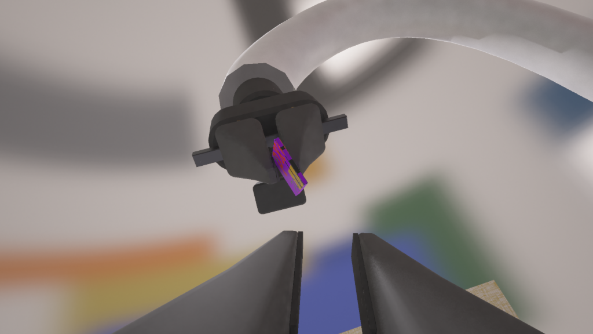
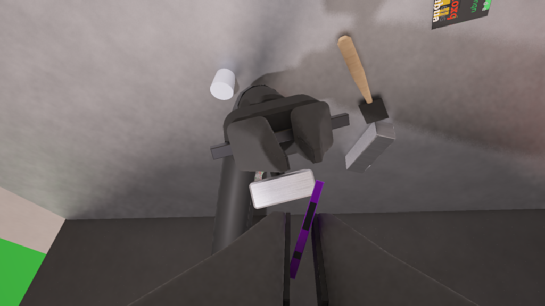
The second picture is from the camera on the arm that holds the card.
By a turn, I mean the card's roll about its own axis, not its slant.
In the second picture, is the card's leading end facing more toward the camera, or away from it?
Away
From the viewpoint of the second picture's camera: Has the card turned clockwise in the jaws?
Yes
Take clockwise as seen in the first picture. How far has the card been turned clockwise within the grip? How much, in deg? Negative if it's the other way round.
-17
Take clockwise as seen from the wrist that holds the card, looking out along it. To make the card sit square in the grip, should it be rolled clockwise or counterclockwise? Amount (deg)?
Counterclockwise, 17°
